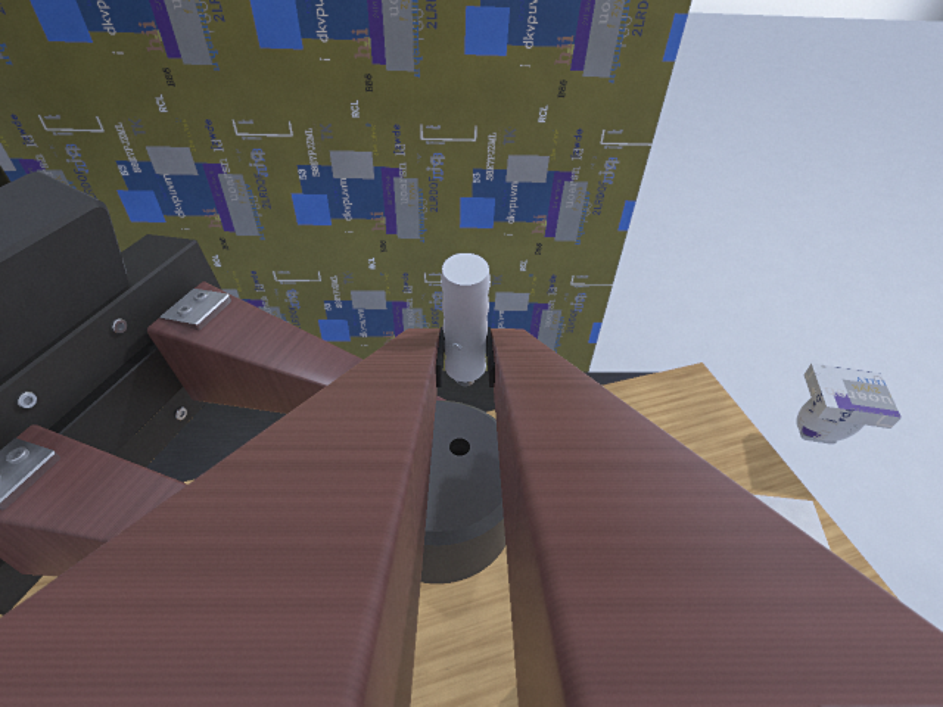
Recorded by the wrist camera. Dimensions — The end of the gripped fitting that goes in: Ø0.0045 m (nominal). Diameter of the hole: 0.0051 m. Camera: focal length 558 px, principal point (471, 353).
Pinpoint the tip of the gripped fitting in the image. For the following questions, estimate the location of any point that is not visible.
(465, 378)
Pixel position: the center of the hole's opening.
(459, 446)
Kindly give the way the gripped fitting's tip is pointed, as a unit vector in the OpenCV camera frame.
[-0.01, 0.62, 0.78]
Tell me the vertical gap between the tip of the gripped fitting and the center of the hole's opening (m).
0.017 m
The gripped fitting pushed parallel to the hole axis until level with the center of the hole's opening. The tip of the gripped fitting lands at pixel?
(463, 422)
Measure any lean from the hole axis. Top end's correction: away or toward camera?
away
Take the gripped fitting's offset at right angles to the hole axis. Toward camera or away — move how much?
7 mm toward the camera.
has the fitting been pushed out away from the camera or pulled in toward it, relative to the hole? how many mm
pushed out away from the camera, 7 mm
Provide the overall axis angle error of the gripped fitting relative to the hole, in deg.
6.1 degrees
